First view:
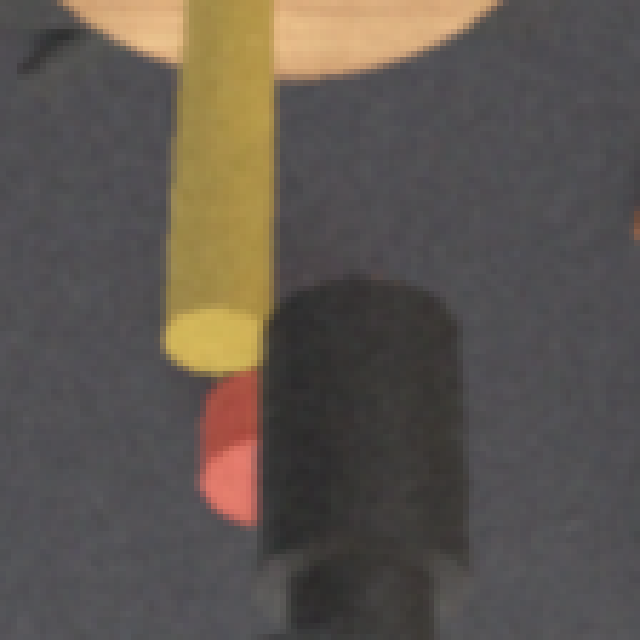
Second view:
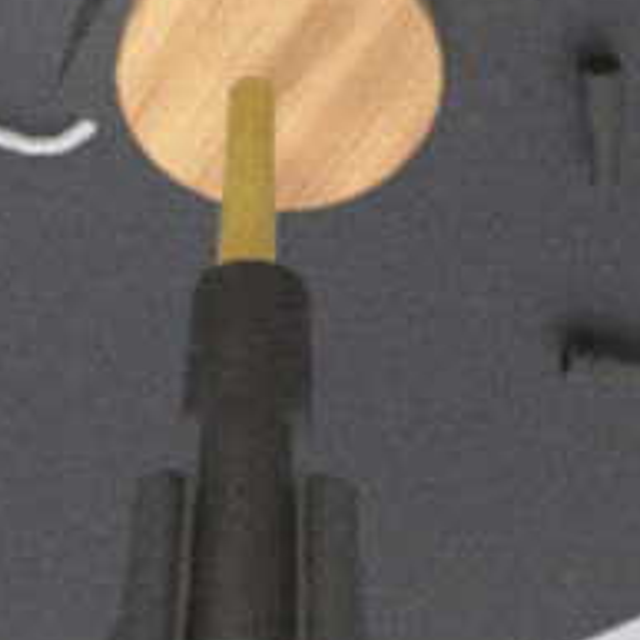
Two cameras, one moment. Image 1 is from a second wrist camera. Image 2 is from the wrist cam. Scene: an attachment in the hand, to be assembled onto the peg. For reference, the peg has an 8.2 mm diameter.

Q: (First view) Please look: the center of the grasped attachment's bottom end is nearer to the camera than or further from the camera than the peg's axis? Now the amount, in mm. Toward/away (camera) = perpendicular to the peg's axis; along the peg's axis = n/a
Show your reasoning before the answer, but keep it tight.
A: The first view: leading end at (361, 337), peg at (217, 341)
The second view: leading end at (251, 299), peg at (243, 345)
Let g be the gap along the axis, d the offset away from the first view's camera, and s the offset to the right in the first view
s ≈ 10.7 mm
In the first view it looks -0.6 mm out along the axis: 0.8 g + 0.6 d - 0.03 s = -0.6
In the second view it looks 0.8 mm across the axis (right is positive): 0.89 d + 0.45 s = 0.8
Solving: g = 3.0 mm, d = -4.5 mm
Answer: 4.5 mm nearer
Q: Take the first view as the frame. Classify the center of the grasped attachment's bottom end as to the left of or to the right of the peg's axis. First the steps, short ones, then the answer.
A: Leading end at (361, 337), peg at (217, 341)
Gap along the axis ≈ 2.9 mm
Pushed straight on, it lands at (360, 306)
Its miss has a component of 142.4 px to the right
Scale that way ≈ 13.35 px/mm
Offset = 142.4 / 13.35 = 10.7 mm
Answer: Right
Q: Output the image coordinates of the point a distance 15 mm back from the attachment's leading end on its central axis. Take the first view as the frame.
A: (361, 513)
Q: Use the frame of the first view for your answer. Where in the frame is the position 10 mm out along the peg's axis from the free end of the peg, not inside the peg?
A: (214, 452)
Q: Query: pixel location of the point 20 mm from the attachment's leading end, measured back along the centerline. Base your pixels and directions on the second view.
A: (247, 428)
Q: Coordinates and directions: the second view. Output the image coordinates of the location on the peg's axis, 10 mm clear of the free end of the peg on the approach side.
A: (241, 403)
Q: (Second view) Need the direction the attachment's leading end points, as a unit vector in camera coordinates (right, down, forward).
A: [0.03, -0.64, 0.77]
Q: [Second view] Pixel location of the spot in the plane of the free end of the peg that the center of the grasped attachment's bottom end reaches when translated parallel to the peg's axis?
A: (251, 283)
